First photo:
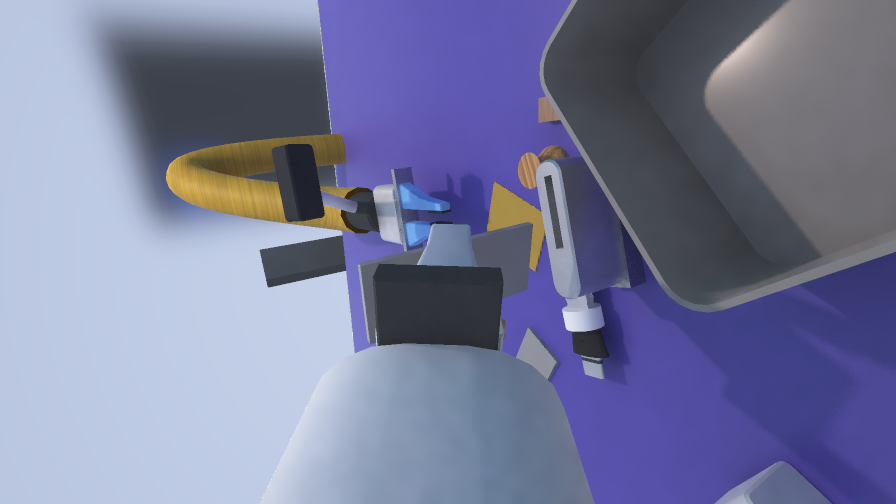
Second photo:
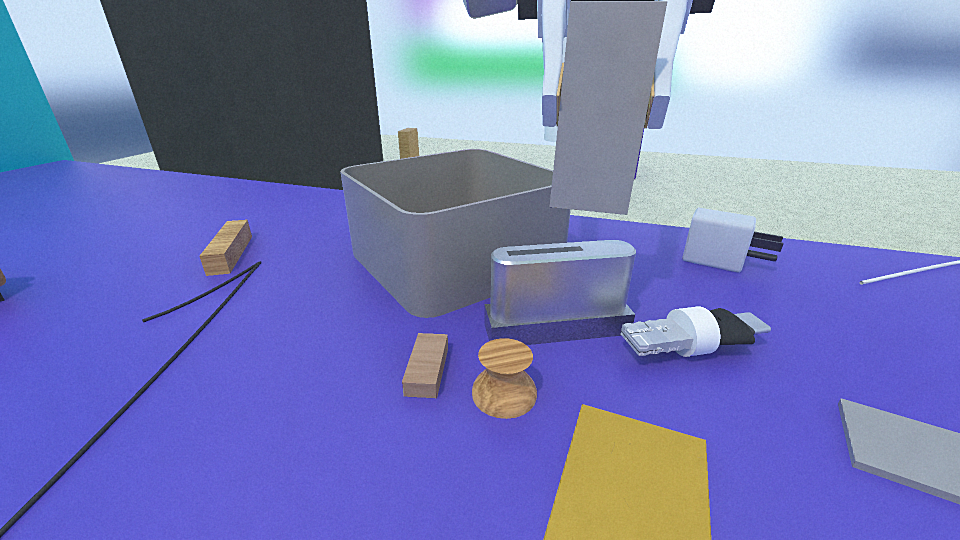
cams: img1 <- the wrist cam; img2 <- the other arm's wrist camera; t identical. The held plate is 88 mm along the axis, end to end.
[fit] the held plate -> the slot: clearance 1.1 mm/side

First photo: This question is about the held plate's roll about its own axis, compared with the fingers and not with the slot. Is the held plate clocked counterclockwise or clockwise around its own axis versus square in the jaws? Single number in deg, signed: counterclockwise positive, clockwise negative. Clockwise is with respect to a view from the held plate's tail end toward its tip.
0

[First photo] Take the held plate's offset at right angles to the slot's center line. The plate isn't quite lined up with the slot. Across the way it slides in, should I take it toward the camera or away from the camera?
toward

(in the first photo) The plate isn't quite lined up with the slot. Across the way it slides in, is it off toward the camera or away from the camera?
away

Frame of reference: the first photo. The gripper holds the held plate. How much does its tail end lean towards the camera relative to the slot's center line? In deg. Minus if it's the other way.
1

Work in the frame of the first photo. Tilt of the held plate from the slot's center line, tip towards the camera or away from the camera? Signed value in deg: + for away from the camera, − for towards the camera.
1

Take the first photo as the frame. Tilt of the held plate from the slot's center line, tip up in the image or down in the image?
up

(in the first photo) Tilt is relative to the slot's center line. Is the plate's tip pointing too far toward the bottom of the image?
No

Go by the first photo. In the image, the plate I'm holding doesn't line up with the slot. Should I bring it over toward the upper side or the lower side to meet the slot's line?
upper

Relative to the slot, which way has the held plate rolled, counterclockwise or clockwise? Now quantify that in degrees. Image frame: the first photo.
23° clockwise

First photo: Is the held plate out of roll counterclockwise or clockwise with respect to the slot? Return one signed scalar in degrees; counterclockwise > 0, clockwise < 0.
-23

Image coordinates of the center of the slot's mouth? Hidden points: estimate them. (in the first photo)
(553, 212)

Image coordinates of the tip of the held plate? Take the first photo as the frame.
(528, 256)

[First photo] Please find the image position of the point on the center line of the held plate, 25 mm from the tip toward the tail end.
(488, 268)

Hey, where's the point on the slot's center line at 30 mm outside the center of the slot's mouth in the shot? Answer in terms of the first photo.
(508, 221)

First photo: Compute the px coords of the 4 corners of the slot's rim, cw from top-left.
(544, 176), (551, 174), (563, 248), (556, 248)

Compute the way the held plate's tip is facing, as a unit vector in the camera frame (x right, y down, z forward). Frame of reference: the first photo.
[0.86, -0.22, 0.45]

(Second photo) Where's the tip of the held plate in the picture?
(587, 210)

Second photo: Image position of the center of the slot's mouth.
(545, 250)

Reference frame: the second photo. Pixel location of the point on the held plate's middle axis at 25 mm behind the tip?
(595, 159)

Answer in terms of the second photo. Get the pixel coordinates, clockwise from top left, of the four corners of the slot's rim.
(506, 251), (580, 246), (584, 250), (508, 255)

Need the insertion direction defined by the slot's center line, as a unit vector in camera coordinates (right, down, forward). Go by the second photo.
[0.00, 0.88, 0.47]

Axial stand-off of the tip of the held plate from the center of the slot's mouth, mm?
21.4 mm

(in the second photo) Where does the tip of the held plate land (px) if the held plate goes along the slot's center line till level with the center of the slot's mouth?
(582, 249)

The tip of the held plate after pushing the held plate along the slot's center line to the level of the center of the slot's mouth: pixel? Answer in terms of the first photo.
(558, 248)

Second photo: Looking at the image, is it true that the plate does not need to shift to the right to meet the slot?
Yes
